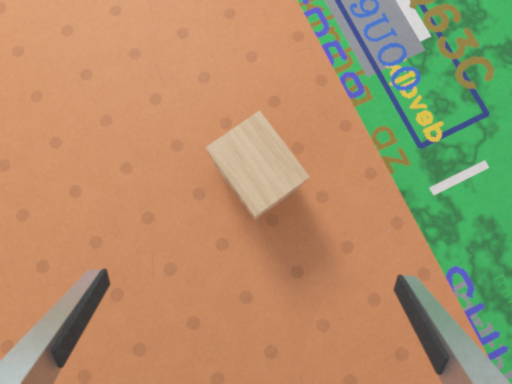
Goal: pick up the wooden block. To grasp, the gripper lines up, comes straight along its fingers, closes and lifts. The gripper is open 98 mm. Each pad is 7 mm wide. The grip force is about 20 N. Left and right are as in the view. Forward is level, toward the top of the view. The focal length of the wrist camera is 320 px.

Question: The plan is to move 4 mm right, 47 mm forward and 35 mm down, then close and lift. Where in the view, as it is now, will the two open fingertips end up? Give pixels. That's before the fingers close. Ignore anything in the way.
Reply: (157, 163) and (365, 167)

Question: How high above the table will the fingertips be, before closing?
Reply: 27 mm

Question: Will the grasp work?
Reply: Yes
